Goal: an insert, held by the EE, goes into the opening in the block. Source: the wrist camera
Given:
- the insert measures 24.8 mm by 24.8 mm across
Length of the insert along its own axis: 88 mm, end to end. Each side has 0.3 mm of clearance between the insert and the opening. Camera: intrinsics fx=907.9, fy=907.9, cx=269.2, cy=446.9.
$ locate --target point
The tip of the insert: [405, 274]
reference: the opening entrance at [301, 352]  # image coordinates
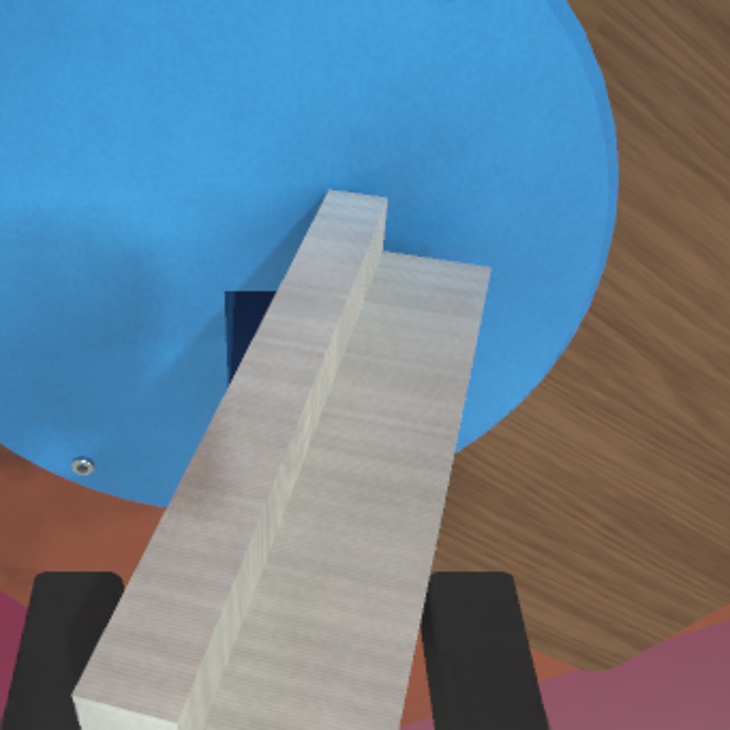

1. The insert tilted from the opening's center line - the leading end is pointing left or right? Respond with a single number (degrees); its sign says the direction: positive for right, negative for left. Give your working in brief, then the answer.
Leading end at [405, 274]
50 mm back along its center line: [330, 503]
If it were straight, that would be at [452, 527]
The difference has a component of 118.9 px left
At about 8.91 px/mm, that's 118.9 / 8.91 = 13.3 mm
Its rear end leans asin(13.3 / 50) = 15° that way, so its leading end points right
Answer: 15
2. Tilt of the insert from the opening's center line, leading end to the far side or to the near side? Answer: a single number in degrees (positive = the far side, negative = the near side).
5
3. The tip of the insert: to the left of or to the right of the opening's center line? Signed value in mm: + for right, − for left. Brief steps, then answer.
Leading end at [405, 274], opening at [301, 352]
Gap along the axis ≈ 5.0 mm
Pushed straight in, it lands at [401, 256]
Its miss has a component of 110.0 px right
Scale that way ≈ 6.15 px/mm
Offset = 110.0 / 6.15 = 17.9 mm
Answer: 17.9
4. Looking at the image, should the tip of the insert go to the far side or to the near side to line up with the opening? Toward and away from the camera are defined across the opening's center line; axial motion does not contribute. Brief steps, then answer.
Leading end at [405, 274], opening at [301, 352]
Gap along the axis ≈ 5.0 mm
Pushed straight in, it lands at [401, 256]
Its miss has a component of 83.9 px to the near side
Scale that way ≈ 4.97 px/mm
Offset = 83.9 / 4.97 = 16.9 mm
Answer: Far side
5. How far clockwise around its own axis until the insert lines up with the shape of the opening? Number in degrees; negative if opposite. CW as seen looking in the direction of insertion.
0
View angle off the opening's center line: 39°
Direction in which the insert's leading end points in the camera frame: [0.28, -0.65, 0.71]
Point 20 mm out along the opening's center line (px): [304, 434]
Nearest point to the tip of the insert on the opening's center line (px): [301, 371]
